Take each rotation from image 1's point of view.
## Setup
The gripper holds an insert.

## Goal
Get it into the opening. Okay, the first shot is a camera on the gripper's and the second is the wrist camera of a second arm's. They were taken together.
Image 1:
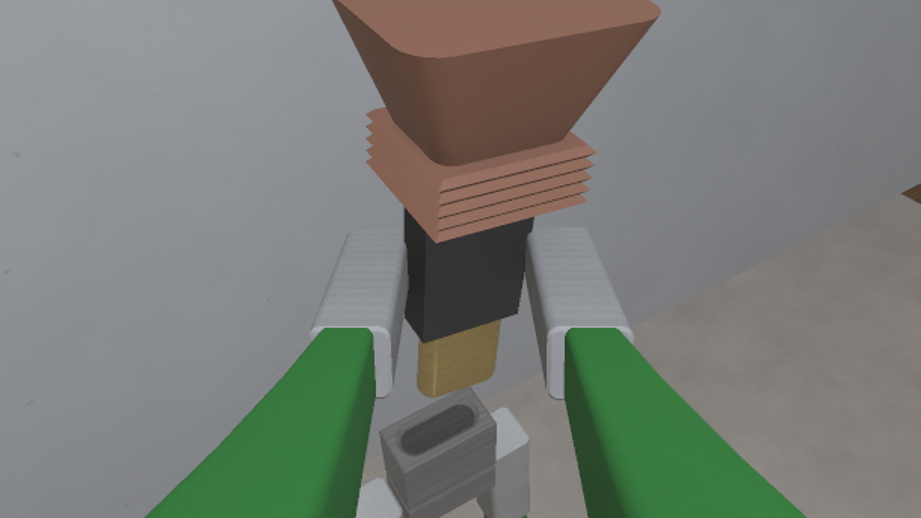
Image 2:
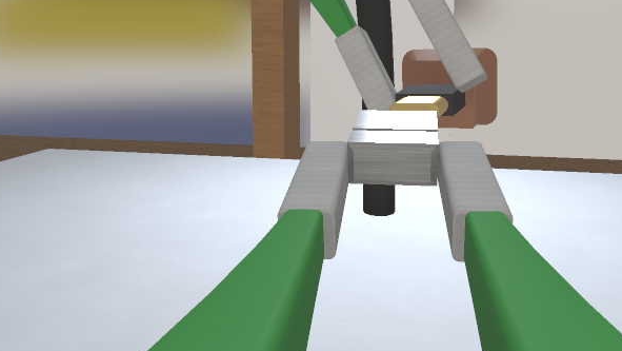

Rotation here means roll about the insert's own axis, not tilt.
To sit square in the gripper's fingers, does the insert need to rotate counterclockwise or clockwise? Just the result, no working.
clockwise
